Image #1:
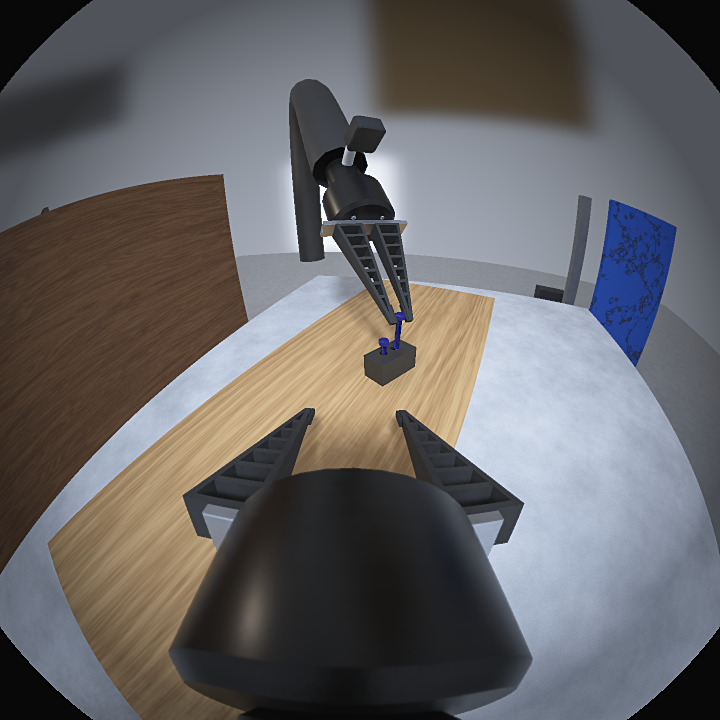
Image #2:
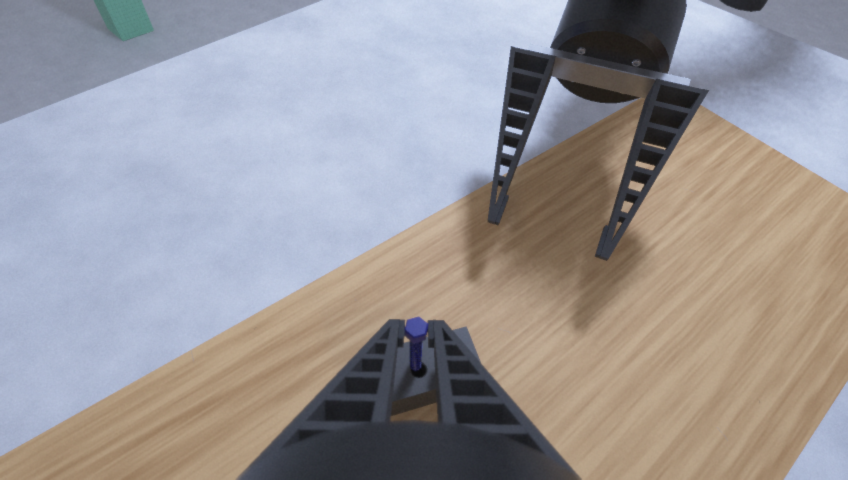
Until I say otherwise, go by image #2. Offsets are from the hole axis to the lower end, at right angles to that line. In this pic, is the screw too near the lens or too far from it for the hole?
Too far
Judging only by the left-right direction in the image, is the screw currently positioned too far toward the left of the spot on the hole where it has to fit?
Yes
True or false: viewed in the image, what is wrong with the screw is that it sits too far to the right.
False
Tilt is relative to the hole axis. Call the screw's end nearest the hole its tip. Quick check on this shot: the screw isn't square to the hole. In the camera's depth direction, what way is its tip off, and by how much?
Toward the camera, 2.4°
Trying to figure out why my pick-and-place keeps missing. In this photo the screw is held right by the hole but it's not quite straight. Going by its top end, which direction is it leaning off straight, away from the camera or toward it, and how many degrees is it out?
Away from the camera, 2.4°
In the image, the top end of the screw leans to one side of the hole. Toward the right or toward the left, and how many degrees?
Toward the left, 3.6°
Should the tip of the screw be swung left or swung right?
It should be swung left.
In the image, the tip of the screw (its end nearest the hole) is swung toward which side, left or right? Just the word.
right
